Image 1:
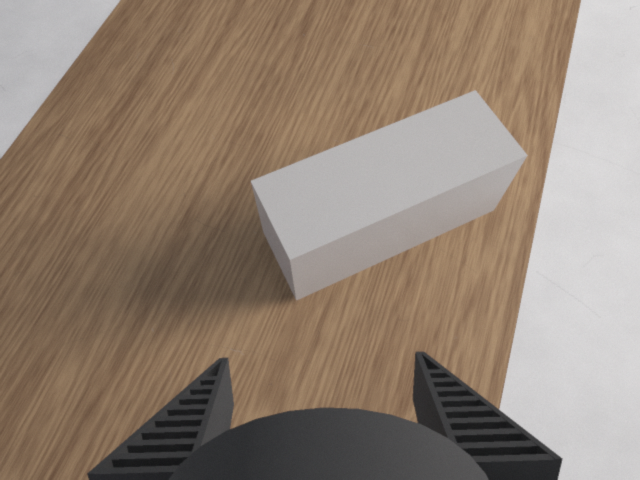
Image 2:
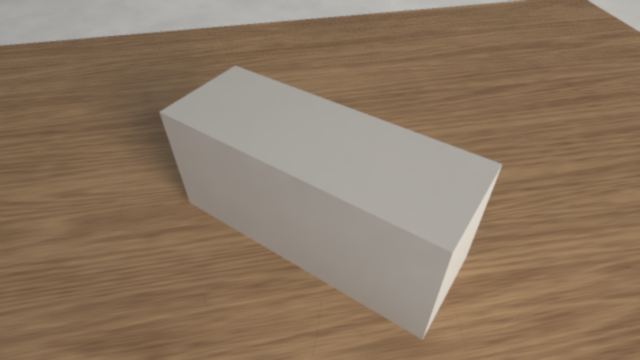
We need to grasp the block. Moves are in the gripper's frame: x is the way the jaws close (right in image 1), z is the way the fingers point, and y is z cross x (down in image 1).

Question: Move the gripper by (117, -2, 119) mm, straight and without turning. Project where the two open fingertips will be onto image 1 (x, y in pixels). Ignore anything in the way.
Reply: (495, 214) and (601, 211)

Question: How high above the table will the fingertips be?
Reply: 36 mm

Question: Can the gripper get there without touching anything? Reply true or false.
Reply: true

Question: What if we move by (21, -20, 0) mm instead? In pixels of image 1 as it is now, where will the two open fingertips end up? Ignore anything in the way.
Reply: (298, 322) and (491, 316)

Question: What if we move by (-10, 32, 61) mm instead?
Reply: (235, 348) and (360, 344)

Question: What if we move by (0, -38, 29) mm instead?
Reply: (232, 225) and (403, 220)

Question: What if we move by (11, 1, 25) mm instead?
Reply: (274, 334) and (432, 329)
